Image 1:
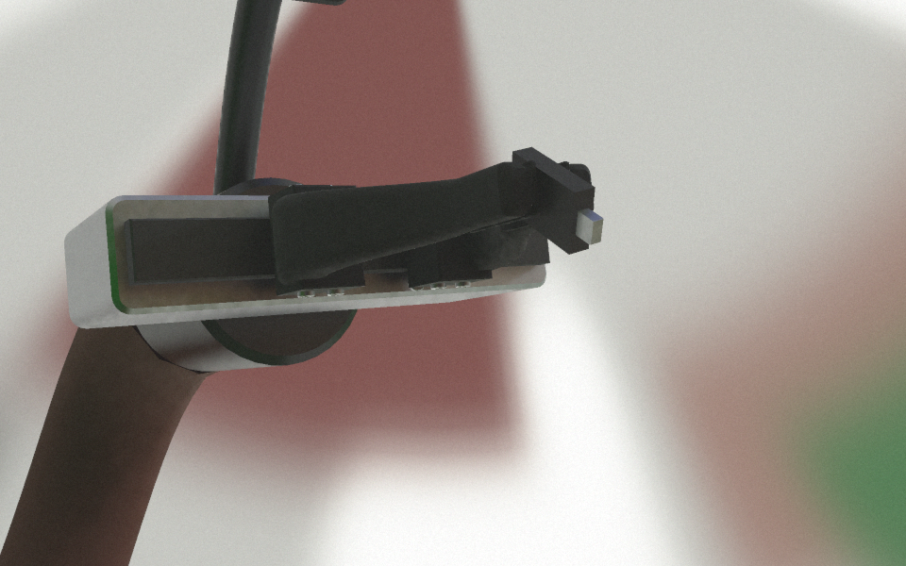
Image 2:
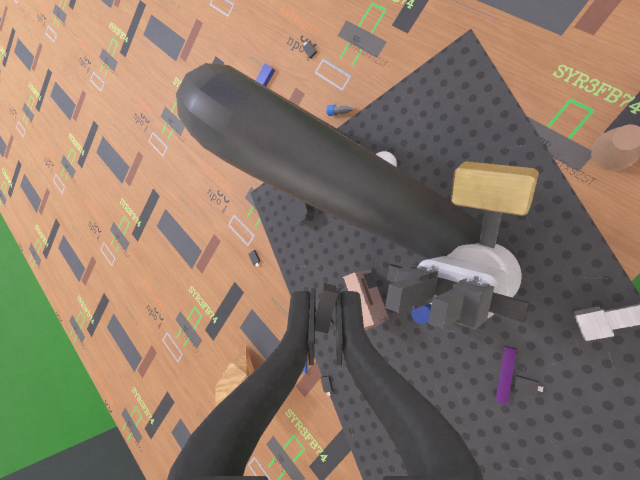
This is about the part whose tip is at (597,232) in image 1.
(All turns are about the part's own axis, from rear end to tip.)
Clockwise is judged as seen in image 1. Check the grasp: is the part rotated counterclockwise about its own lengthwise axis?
Yes
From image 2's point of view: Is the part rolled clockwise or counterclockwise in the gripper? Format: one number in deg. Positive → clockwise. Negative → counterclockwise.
14
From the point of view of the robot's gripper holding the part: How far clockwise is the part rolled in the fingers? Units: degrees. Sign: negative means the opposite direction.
14
